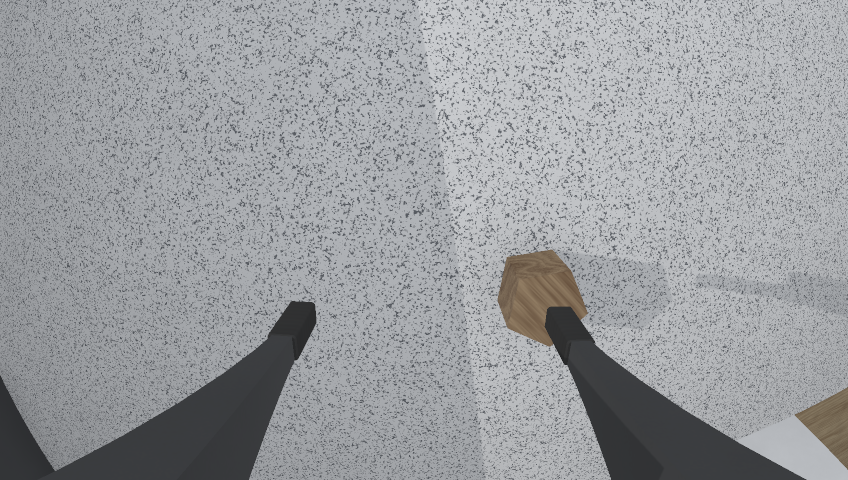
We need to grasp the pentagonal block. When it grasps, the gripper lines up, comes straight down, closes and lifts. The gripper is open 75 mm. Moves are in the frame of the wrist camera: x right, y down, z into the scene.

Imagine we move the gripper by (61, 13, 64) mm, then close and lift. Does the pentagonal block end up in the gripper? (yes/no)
no

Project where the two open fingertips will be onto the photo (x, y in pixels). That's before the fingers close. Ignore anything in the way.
(478, 318) and (623, 316)

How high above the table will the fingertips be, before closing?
42 mm

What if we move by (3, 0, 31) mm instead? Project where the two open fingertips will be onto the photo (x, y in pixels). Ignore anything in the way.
(342, 300) and (531, 303)

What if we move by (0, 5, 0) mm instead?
(316, 329) and (544, 333)

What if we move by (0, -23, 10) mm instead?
(322, 242) and (538, 247)

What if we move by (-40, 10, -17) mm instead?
(185, 347) and (422, 365)

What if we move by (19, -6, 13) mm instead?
(377, 291) and (585, 293)

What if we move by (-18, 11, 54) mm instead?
(306, 316) and (472, 321)

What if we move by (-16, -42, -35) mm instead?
(225, 170) and (523, 173)
